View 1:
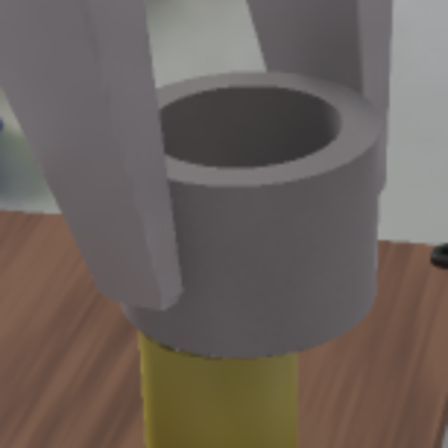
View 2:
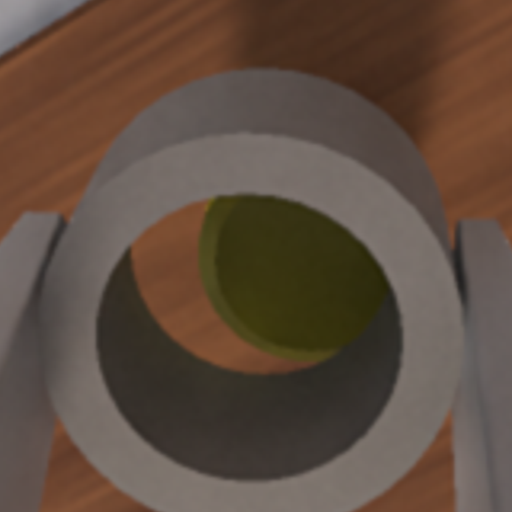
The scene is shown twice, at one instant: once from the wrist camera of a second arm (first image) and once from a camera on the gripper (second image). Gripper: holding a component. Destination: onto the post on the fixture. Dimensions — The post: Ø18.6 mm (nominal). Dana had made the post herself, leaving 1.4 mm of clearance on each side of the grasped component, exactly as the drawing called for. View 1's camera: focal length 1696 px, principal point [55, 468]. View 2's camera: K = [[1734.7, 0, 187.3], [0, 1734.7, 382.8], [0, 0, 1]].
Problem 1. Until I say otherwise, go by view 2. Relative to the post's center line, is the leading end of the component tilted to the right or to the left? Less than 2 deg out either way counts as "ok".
ok
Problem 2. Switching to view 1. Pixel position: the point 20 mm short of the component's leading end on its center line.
[243, 134]
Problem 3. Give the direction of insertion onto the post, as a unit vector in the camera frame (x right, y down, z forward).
[0.08, 0.81, 0.58]
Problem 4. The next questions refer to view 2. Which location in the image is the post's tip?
[310, 262]
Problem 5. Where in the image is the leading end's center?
[262, 250]
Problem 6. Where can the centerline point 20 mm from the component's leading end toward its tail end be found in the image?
[249, 337]
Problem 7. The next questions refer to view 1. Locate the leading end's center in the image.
[246, 292]
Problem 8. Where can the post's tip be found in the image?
[217, 304]
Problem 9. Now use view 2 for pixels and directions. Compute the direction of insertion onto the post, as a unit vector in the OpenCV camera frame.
[0.09, -0.38, 0.92]
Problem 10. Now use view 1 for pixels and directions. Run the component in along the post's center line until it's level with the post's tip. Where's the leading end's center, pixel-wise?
[246, 295]
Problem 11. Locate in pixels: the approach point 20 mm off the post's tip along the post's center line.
[212, 146]
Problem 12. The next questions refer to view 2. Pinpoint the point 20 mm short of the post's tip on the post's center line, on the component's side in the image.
[303, 350]
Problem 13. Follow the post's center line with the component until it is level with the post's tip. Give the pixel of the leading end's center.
[262, 248]
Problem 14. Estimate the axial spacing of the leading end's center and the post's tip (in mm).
0.4 mm
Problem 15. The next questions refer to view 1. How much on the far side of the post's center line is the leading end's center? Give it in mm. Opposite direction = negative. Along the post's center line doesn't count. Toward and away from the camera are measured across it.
1.9
